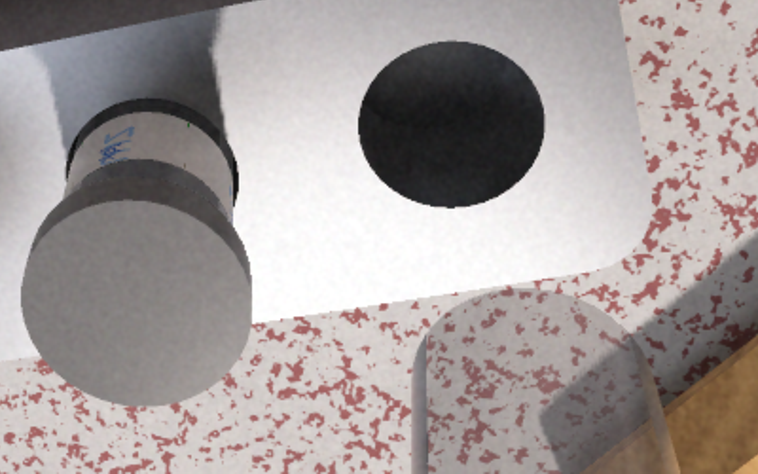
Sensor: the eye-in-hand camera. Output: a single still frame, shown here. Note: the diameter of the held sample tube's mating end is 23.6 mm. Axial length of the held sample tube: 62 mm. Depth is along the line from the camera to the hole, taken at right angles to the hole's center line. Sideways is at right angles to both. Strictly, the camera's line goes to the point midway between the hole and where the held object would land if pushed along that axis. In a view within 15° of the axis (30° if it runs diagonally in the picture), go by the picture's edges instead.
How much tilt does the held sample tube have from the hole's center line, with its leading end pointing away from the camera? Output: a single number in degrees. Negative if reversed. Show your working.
If it were straight, the held sample tube would be seen about 35° from end-on
It's seen about 33° from end-on
Its tail end leans 35 - 33 = 2° toward the camera, so its leading end points away from the camera
Answer: 2
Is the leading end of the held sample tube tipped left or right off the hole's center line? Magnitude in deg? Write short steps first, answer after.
Leading end at [530, 386]
10 mm back along its center line: [538, 447]
If it were straight, that would be at [551, 449]
The difference has a component of 12.1 px left
At about 10.73 px/mm, that's 12.1 / 10.73 = 1.1 mm
Its tail end leans asin(1.1 / 10) = 6° that way, so its leading end points right
Answer: Right, 6 deg
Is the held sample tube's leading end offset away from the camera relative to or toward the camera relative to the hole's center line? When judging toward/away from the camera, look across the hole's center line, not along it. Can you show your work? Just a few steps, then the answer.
Leading end at [530, 386], hole at [450, 126]
Gap along the axis ≈ 54.2 mm
Pushed straight in, it lands at [450, 156]
Its miss has a component of 29.4 px away from the camera
Scale that way ≈ 6.62 px/mm
Offset = 29.4 / 6.62 = 4.4 mm
Answer: Away
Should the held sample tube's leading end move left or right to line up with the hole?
Right
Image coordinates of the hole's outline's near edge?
[422, 45]
